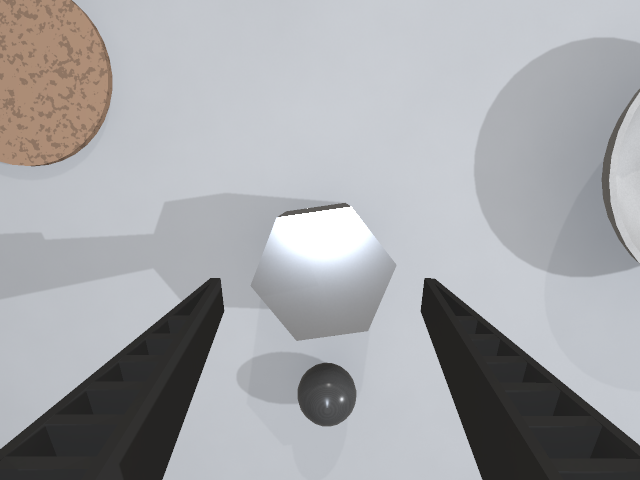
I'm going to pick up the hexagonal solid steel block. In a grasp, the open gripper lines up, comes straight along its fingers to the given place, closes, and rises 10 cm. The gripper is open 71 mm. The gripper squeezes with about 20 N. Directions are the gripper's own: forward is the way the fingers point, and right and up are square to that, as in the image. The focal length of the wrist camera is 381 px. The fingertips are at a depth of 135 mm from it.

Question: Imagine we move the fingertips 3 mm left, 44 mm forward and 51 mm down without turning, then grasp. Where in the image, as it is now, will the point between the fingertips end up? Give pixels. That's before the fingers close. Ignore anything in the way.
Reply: (315, 335)

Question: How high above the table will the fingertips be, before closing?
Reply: 14 mm

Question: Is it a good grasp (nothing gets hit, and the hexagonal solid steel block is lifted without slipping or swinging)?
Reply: No

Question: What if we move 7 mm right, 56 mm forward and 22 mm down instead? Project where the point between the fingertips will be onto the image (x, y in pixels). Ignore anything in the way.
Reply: (335, 274)

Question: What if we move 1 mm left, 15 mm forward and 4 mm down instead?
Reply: (320, 284)

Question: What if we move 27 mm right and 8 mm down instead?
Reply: (397, 314)

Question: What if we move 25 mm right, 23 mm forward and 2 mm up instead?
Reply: (382, 261)
